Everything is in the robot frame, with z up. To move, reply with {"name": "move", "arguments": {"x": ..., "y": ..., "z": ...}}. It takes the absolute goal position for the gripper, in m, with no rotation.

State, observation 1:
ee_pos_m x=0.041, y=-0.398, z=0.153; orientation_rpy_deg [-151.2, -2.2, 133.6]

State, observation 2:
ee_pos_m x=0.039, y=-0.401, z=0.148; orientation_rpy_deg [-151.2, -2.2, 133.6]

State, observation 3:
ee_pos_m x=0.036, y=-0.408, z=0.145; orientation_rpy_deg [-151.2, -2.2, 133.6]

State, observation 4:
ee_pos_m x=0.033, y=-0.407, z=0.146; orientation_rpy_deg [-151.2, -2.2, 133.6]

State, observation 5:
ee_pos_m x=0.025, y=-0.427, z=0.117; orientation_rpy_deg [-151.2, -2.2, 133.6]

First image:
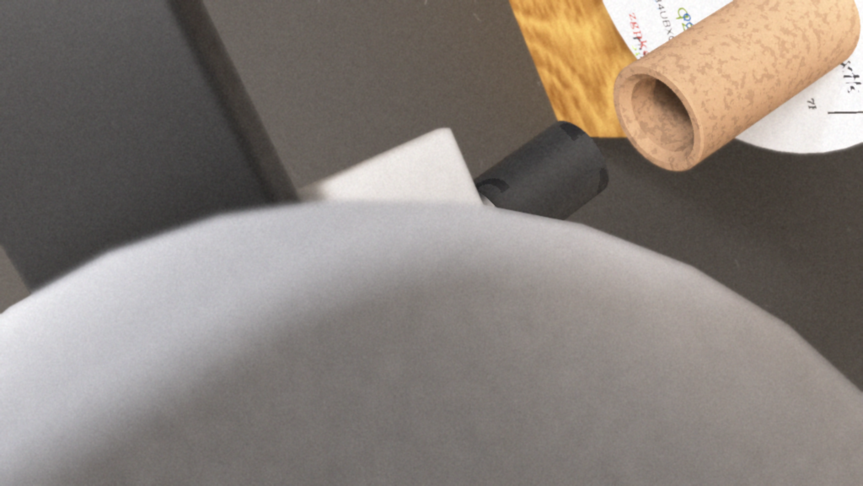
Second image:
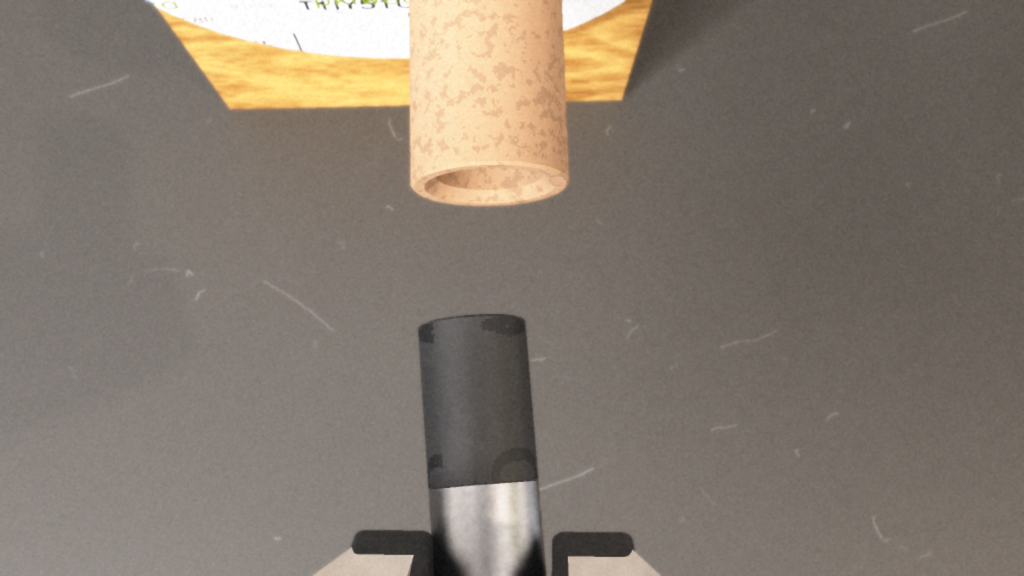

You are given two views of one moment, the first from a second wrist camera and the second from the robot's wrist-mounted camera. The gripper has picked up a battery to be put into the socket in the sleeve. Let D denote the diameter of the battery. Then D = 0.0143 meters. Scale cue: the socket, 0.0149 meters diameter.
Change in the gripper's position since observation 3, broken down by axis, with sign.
x=-0.011, y=-0.019, z=-0.028
